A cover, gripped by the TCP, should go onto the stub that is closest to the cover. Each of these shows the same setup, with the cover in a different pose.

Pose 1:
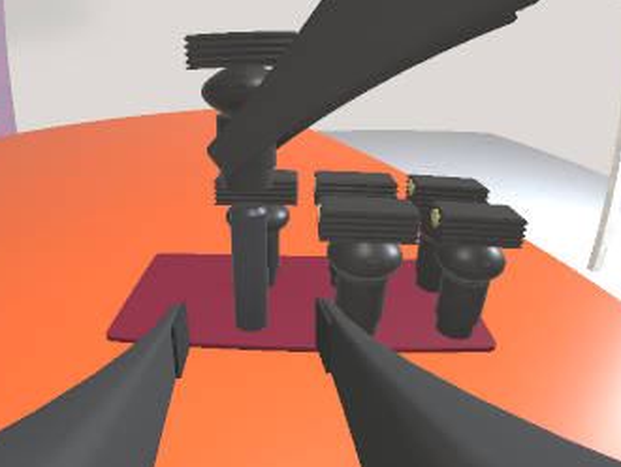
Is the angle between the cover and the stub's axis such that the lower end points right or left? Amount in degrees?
0°

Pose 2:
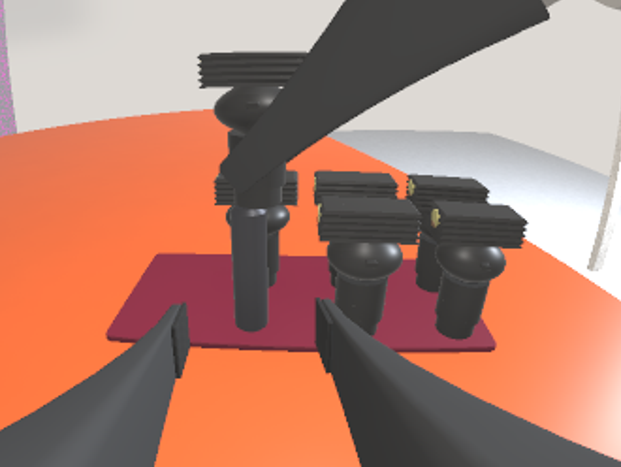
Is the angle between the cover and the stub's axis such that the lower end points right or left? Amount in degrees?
0°

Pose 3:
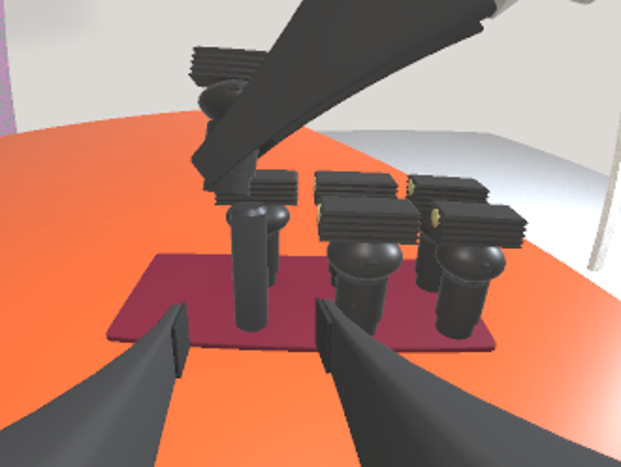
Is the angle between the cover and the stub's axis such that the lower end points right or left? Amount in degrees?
left, 9°

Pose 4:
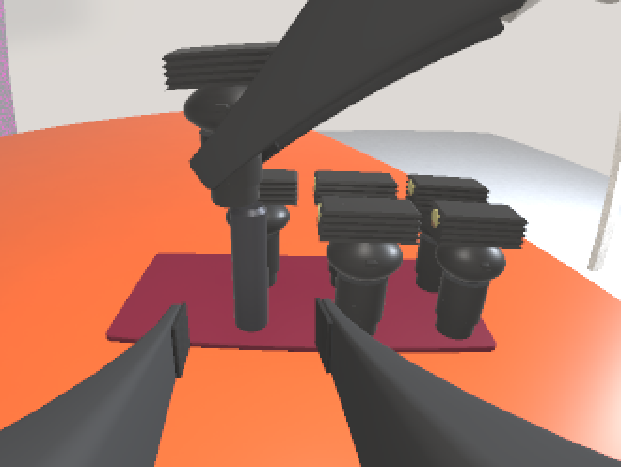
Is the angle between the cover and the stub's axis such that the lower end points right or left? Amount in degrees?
right, 2°

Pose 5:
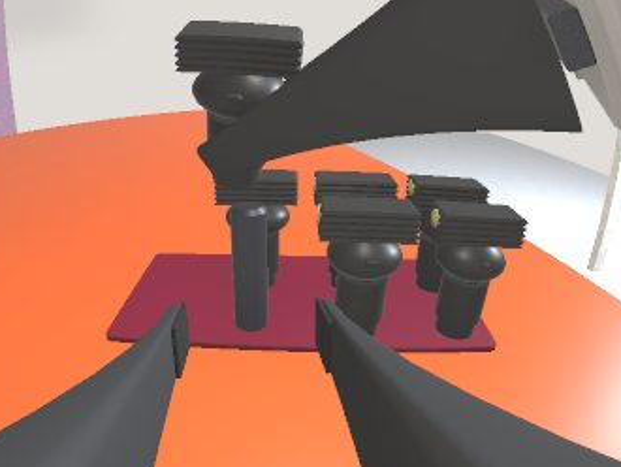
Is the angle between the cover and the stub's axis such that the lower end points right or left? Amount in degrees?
left, 3°

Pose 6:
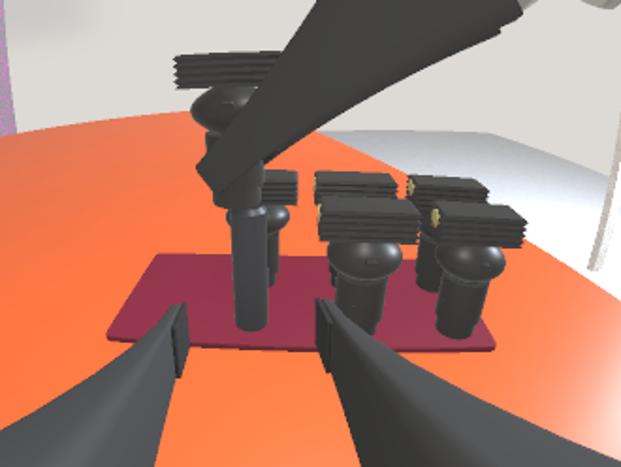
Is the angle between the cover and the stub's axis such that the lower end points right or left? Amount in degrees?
0°

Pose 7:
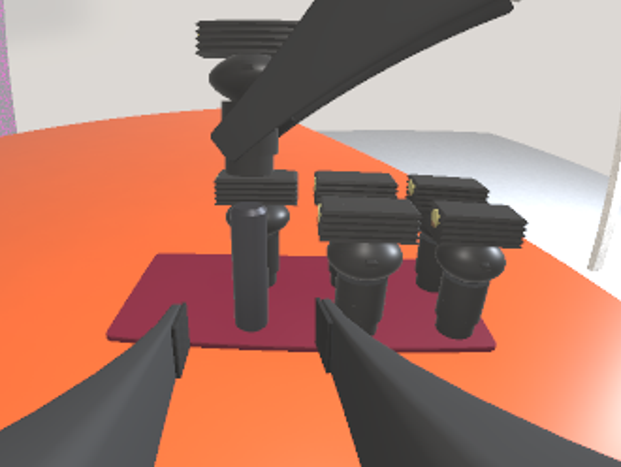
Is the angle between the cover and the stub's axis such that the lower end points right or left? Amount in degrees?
left, 3°
